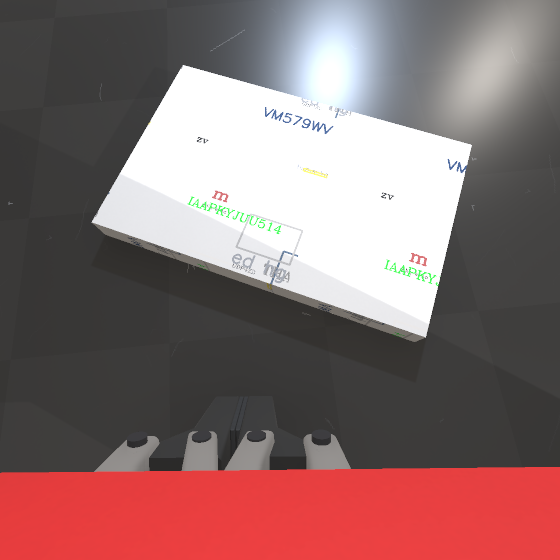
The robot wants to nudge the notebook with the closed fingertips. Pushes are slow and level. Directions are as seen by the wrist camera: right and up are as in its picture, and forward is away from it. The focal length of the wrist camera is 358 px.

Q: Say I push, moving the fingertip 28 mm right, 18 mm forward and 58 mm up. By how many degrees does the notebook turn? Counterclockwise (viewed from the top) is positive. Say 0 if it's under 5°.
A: 18
